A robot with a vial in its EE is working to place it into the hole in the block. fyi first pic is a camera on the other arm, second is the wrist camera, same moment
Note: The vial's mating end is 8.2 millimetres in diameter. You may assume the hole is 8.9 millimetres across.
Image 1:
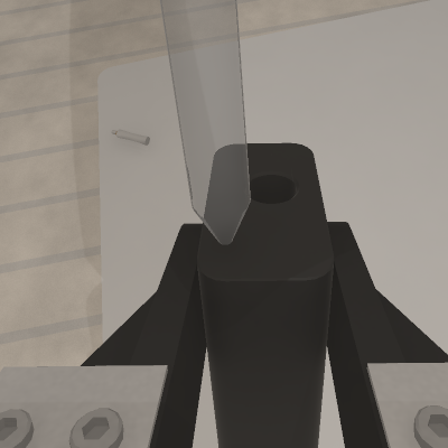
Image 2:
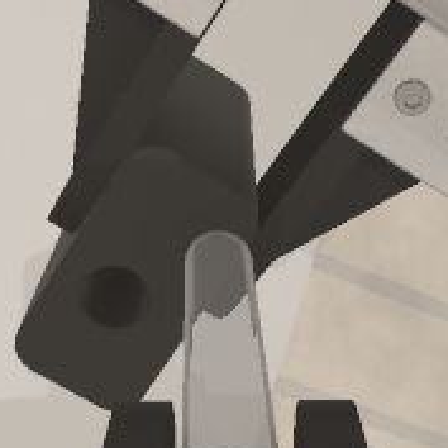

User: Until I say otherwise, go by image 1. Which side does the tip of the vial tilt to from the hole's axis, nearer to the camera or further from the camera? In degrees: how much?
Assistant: Further, 1 degree

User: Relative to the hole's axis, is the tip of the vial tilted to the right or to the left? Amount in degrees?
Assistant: Right, 2 degrees

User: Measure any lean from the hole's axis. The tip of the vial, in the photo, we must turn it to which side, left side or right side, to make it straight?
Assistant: left

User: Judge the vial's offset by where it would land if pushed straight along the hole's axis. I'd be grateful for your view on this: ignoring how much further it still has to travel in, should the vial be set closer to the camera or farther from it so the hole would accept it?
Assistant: farther

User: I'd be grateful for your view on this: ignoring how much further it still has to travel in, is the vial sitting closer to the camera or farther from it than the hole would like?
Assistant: closer
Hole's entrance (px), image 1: (271, 186)
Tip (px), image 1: (225, 240)
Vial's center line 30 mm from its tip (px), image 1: (203, 40)
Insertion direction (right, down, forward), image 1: [0.02, 0.87, 0.50]
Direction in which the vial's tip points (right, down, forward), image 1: [0.05, 0.85, 0.52]
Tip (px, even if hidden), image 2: (217, 240)
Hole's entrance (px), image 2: (113, 298)
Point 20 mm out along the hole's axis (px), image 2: (95, 370)
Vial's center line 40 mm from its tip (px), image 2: (226, 392)
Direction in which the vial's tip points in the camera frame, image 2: [-0.03, -0.35, 0.94]
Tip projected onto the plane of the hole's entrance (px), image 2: (217, 238)
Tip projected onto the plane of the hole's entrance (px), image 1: (225, 245)
